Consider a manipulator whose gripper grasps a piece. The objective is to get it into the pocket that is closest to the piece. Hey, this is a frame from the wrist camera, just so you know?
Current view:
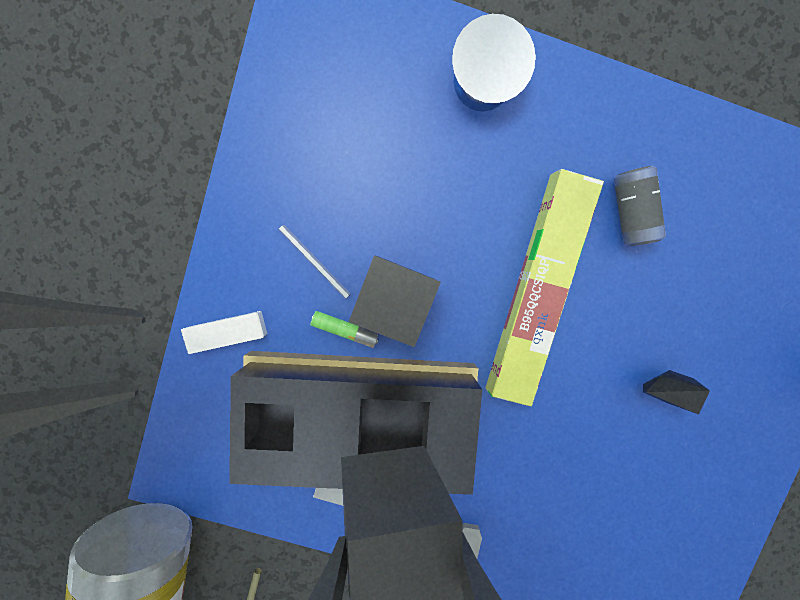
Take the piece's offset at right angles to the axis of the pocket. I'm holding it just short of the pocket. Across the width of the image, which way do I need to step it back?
To the right.
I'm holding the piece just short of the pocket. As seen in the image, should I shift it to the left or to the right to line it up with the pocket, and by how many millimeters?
To the right, 4.1 mm
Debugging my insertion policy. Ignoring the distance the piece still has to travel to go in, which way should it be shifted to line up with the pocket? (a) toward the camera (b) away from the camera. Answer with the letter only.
a
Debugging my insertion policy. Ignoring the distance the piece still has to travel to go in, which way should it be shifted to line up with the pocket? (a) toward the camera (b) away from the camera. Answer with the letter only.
a
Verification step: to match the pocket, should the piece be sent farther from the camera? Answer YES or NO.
NO
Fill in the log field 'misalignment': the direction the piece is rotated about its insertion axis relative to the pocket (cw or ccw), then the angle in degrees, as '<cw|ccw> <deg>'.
ccw 5
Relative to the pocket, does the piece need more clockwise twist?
Yes.
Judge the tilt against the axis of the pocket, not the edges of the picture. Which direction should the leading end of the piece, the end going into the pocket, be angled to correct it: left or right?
right
